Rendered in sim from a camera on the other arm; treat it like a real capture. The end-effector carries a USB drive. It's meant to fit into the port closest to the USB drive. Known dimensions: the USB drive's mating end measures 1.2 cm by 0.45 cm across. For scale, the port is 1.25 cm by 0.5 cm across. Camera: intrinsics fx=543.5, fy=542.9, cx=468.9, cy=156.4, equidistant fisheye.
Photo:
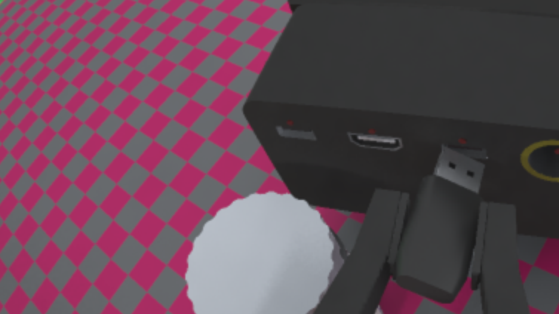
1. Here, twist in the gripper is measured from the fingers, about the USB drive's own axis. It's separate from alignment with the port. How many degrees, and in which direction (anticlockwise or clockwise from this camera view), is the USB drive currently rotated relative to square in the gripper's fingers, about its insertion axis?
21°, clockwise
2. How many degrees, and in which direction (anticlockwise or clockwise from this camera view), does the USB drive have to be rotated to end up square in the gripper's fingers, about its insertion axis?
21°, anticlockwise
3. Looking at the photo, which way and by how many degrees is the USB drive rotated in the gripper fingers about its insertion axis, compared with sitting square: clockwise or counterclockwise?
clockwise, 21°
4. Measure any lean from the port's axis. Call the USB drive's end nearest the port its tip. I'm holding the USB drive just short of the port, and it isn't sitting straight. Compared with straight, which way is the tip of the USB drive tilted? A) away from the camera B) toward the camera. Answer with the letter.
A
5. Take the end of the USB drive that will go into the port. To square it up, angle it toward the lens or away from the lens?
Toward the lens
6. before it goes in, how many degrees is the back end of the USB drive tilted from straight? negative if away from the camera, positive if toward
+12°
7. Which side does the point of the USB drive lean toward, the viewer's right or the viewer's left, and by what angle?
The viewer's right, 3°
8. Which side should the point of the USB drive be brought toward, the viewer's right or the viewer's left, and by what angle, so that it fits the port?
The viewer's left, 3°
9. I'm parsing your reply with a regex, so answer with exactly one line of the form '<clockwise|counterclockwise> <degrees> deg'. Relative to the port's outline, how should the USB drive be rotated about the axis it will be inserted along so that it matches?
counterclockwise 25 deg
